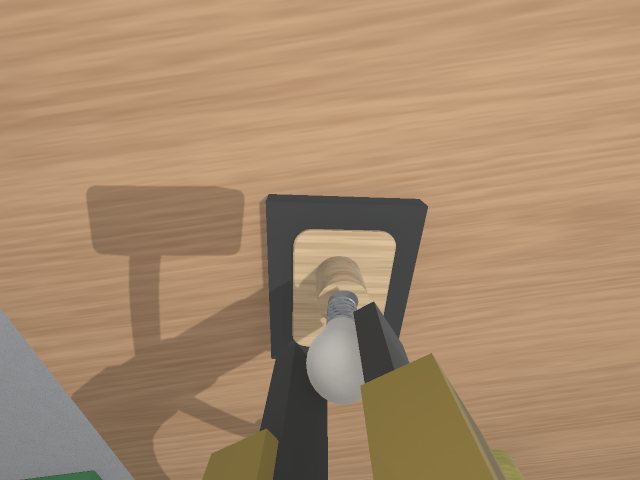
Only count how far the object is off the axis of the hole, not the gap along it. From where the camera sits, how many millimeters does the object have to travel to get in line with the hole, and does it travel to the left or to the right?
1 mm, to the right
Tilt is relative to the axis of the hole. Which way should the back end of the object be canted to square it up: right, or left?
It should be canted right.
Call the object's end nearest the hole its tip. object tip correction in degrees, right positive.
-7
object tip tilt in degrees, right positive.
7
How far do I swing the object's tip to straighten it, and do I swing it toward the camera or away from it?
2°, away from the camera
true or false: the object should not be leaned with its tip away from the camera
false
